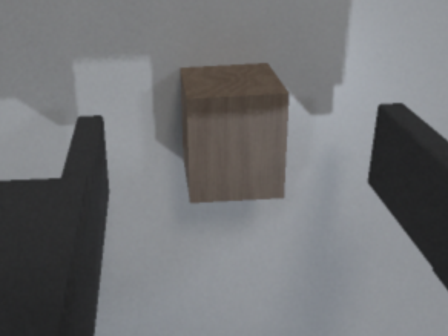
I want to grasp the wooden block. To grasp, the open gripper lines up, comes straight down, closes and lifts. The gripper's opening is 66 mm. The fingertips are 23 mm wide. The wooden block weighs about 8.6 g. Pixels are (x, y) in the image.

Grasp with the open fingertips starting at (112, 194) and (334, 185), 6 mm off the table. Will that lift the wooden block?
Yes.
